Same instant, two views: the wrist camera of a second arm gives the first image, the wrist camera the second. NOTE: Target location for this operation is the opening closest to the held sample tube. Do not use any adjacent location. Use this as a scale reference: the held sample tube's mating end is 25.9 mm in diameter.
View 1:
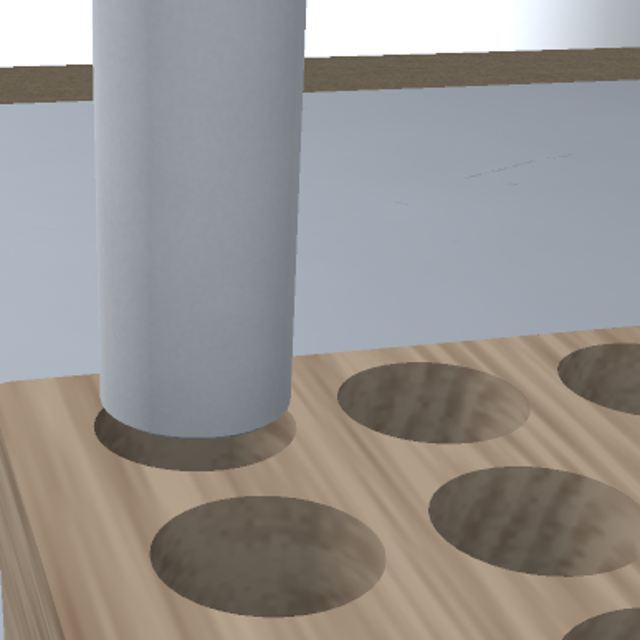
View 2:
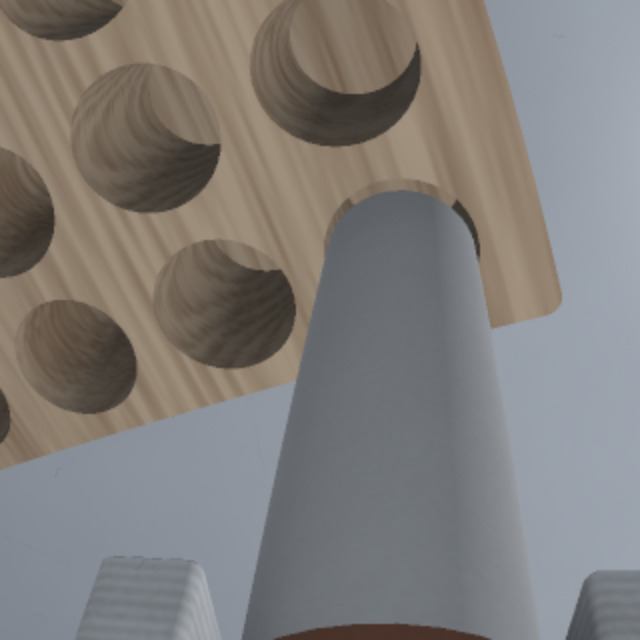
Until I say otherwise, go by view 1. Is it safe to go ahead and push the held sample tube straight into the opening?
Yes. It's lined up and straight, so slide it straight in.
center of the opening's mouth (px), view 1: (195, 424)
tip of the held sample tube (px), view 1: (195, 402)
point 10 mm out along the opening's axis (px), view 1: (196, 358)
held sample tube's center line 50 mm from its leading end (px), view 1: (199, 30)
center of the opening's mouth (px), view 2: (401, 252)
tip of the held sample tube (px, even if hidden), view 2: (401, 258)
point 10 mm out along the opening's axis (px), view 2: (401, 275)
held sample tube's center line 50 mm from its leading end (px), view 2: (397, 426)
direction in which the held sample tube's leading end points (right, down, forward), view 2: [0.04, -0.64, 0.77]
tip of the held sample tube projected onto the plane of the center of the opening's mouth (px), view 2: (401, 250)
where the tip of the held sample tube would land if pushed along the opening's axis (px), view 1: (195, 425)
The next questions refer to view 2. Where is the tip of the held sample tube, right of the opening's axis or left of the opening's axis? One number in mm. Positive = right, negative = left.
0
